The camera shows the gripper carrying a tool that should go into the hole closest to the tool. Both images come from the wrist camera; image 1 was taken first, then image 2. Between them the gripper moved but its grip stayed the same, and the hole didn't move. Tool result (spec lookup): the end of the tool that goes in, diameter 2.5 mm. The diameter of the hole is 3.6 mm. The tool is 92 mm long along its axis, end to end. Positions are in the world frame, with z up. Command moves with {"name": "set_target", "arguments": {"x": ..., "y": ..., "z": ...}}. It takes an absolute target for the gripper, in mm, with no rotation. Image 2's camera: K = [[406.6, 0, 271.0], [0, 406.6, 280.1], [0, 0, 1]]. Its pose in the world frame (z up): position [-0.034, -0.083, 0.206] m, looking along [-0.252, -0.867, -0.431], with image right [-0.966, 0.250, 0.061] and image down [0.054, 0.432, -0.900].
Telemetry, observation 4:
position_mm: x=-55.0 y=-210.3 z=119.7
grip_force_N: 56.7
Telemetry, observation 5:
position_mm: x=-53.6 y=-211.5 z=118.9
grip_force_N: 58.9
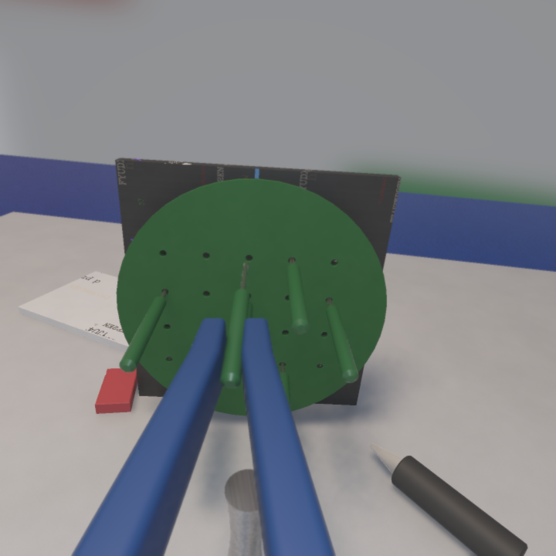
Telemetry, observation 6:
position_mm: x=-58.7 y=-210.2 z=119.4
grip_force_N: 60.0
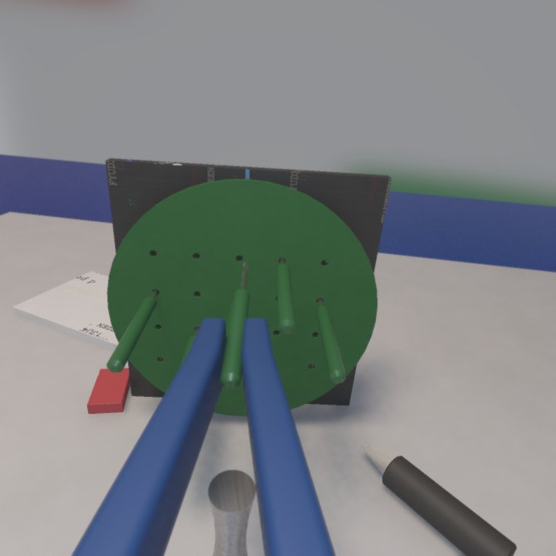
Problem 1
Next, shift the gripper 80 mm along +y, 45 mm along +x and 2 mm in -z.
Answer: {"name": "set_target", "arguments": {"x": -13.7, "y": -130.2, "z": 117.4}}

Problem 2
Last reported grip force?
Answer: 60.0 N

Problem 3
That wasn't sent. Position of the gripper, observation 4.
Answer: x=-55.0 y=-210.3 z=119.7
